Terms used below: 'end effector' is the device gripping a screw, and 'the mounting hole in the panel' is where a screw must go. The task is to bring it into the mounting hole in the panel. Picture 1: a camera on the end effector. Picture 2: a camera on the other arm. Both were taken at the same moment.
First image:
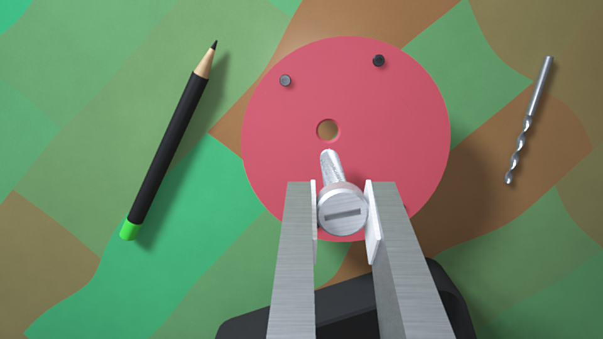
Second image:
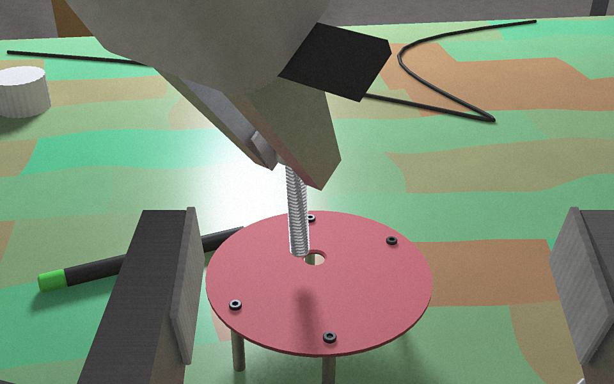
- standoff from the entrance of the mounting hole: 8.8 mm
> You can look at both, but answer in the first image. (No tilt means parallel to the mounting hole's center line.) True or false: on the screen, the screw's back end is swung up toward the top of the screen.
False
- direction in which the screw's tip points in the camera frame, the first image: [0.00, -0.34, 0.94]
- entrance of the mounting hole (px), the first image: [328, 131]
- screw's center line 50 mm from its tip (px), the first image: [341, 210]
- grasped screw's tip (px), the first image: [329, 157]
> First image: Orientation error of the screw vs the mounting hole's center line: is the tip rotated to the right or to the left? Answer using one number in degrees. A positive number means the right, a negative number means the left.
-1
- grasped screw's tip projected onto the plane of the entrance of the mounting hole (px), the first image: [327, 153]
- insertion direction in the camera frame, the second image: [-0.01, 0.86, 0.52]
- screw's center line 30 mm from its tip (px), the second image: [296, 191]
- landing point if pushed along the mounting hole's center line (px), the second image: [299, 268]
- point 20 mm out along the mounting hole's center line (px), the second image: [314, 217]
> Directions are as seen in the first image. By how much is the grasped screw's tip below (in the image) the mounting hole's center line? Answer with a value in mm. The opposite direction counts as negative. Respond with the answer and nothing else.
9.9
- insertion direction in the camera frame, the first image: [0.01, -0.26, 0.97]
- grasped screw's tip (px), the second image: [299, 251]
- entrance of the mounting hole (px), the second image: [314, 257]
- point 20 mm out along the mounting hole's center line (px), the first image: [331, 139]
